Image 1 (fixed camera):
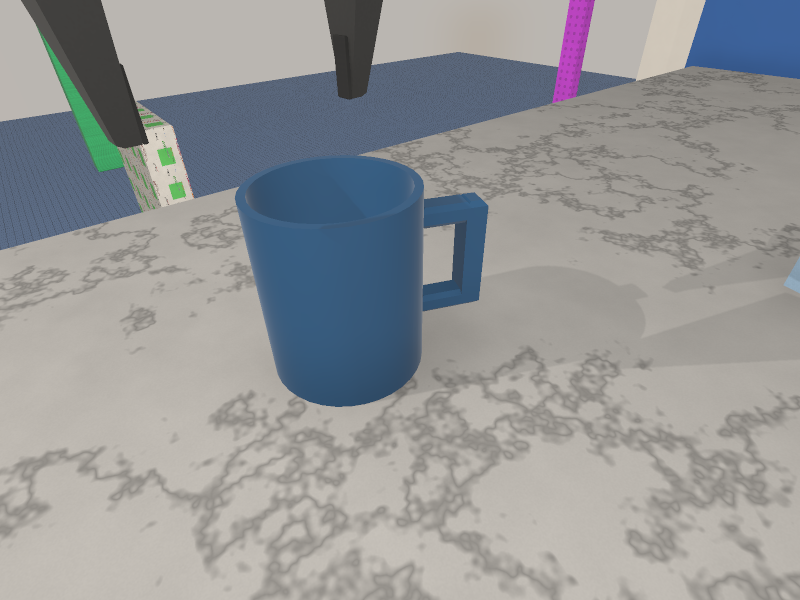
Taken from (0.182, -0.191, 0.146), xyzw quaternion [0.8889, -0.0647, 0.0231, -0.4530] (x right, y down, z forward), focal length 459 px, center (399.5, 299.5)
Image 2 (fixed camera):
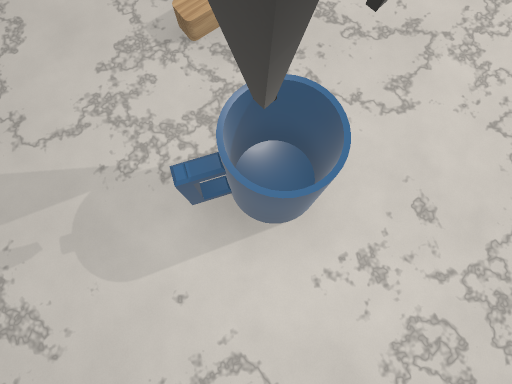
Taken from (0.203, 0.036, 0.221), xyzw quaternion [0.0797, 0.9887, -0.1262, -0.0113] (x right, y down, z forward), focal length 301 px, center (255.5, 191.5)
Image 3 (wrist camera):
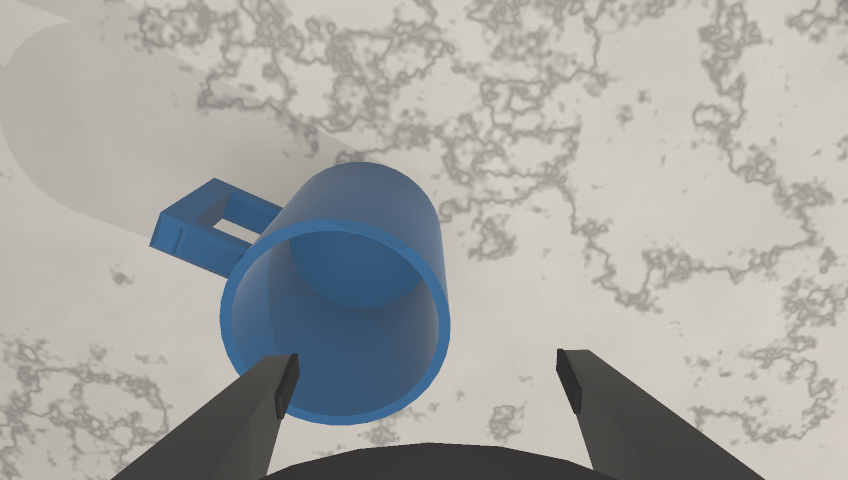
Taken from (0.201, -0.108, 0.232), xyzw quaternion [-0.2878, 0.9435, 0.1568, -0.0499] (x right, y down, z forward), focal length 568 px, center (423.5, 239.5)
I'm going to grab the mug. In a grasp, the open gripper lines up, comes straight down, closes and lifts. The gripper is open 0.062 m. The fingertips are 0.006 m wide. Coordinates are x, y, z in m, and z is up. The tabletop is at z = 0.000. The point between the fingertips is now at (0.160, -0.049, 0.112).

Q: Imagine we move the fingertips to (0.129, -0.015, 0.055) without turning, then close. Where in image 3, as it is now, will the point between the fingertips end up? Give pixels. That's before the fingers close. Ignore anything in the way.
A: (443, 388)

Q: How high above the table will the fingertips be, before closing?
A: 0.055 m

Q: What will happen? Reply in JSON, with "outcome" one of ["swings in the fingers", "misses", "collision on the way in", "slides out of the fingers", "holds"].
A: {"outcome": "collision on the way in"}
